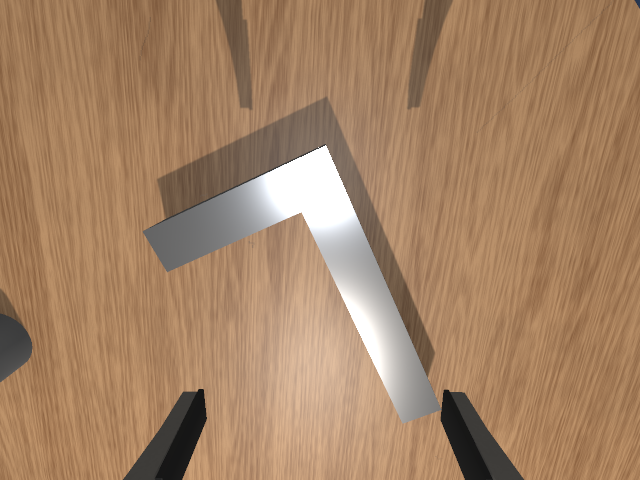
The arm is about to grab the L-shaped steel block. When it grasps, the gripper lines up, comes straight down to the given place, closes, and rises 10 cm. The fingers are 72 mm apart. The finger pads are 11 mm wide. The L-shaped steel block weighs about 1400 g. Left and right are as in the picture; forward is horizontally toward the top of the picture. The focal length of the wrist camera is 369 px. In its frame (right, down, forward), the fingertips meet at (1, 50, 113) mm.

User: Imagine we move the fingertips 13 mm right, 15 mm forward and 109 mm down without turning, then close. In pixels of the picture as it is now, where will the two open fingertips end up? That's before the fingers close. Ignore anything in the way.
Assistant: (283, 249) and (408, 249)

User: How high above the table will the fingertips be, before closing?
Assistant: 7 mm

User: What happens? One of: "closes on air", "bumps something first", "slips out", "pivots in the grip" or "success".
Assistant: pivots in the grip
